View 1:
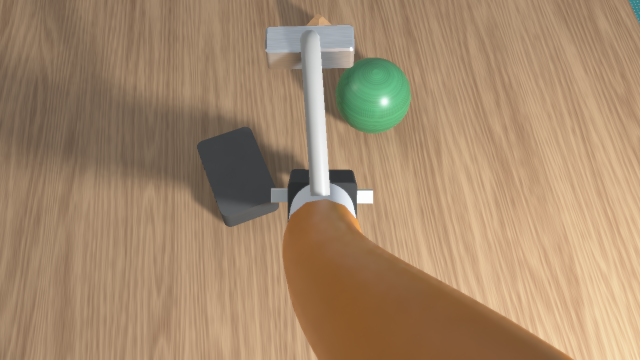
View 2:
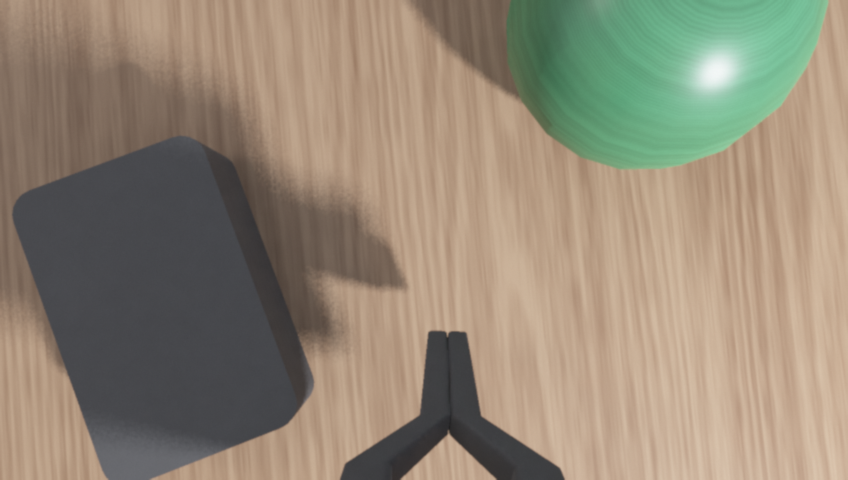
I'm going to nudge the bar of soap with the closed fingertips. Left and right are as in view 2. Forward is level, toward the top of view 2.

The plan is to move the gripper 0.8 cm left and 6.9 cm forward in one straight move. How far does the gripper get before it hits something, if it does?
All the way

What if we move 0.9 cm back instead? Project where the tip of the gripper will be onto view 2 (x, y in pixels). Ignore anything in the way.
(446, 375)

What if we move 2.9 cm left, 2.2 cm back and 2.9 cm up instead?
(324, 461)
